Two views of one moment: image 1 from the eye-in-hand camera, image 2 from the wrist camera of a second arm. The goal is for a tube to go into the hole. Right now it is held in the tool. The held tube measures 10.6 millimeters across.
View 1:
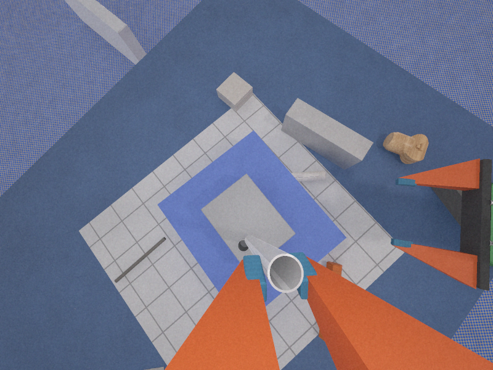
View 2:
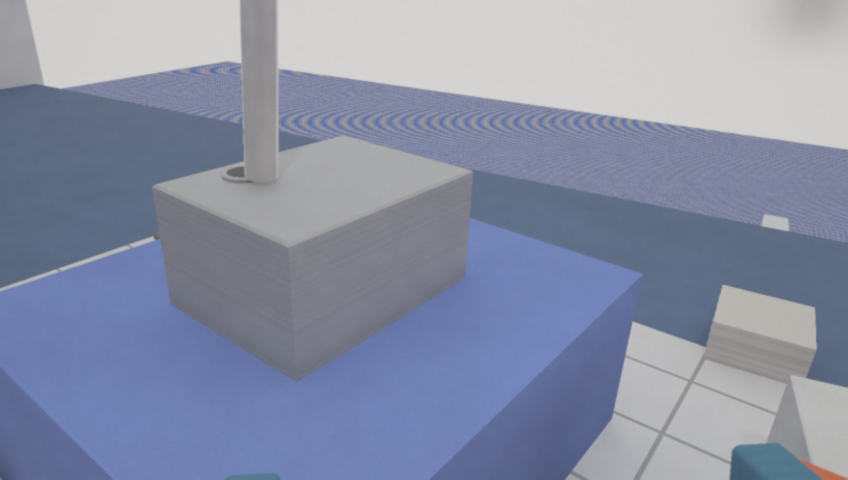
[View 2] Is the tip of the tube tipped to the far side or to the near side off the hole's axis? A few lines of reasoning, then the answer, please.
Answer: If it were straight, the tube would be seen about 71° from end-on
It's seen about 66° from end-on
Its back end leans 71 - 66 = 5° to the near side, so its tip points to the far side
Final answer: far side

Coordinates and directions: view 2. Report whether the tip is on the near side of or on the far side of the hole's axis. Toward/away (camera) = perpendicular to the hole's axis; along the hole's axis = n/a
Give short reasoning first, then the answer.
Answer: Tip at [261, 175], hole at [244, 171]
Gap along the axis ≈ 0.7 mm
Pushed straight in, it lands at [261, 177]
Its miss has a component of 6.8 px to the near side
Scale that way ≈ 0.98 px/mm
Offset = 6.8 / 0.98 = 6.9 mm
Final answer: near side

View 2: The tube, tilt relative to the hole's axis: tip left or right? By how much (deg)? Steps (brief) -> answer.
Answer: Tip at [261, 175]
50 mm back along its center line: [259, 15]
If it were straight, that would be at [248, 12]
The difference has a component of 9.6 px right
At about 3.58 px/mm, that's 9.6 / 3.58 = 2.7 mm
Its back end leans asin(2.7 / 50) = 3° that way, so its tip points left
Final answer: left, 3 degrees
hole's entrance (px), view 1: [243, 245]
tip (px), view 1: [249, 240]
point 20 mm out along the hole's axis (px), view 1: [242, 248]
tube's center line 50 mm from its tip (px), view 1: [253, 244]
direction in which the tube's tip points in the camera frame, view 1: [-0.05, 0.22, 0.97]
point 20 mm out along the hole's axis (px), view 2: [238, 112]
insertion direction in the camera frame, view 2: [-0.04, 0.91, 0.42]
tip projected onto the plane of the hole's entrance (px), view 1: [249, 240]

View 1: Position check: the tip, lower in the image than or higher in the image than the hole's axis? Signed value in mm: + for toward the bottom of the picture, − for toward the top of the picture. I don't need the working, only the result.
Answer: -5.7
